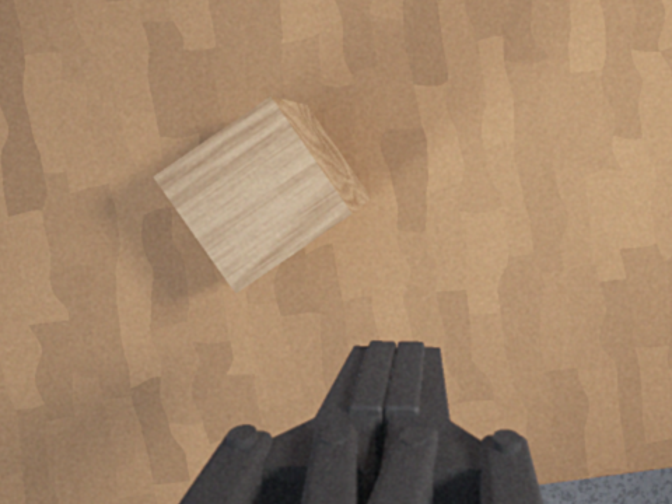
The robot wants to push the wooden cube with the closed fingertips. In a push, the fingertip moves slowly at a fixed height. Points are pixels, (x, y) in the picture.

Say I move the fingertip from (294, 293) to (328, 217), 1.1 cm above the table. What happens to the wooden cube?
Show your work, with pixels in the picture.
In the picture, it goes mostly up.
The center of mass is at (275, 188). Projected to the push's height, it's at (286, 185).
The push's line passes right of the center of mass.
Pushing up, right of the center of mass, turns it counterclockwise.
Answer: It slides, and turns counterclockwise by about 15° (seen from above).
